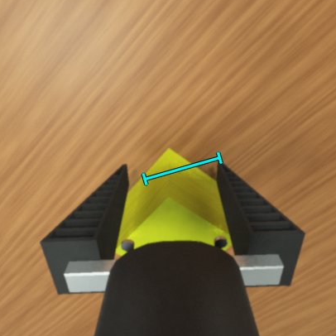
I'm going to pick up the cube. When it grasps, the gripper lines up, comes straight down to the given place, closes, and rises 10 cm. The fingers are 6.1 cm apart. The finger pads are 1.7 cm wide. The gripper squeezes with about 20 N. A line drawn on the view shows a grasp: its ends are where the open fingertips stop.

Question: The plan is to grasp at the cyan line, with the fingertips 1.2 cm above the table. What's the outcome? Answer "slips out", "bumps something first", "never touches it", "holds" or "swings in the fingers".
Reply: bumps something first
